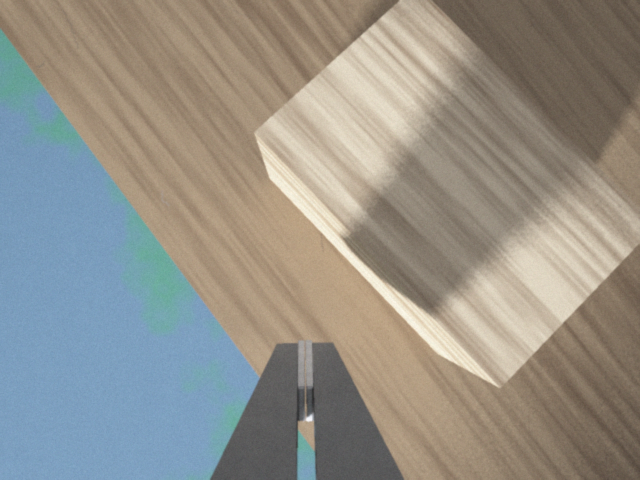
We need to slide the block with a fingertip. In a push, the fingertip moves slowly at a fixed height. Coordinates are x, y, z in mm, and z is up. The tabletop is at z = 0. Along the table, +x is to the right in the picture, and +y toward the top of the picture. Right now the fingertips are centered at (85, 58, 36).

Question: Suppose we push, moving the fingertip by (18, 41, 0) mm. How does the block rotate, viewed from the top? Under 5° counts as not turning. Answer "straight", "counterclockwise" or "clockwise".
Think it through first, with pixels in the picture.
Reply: The push goes from (305, 355) to (389, 161).
In the picture, it goes mostly up.
The center of mass is at (428, 197). Projected to the push's height, it's at (449, 184).
The push's line passes left of the center of mass.
Pushing up, left of the center of mass, turns it clockwise.
Answer: clockwise
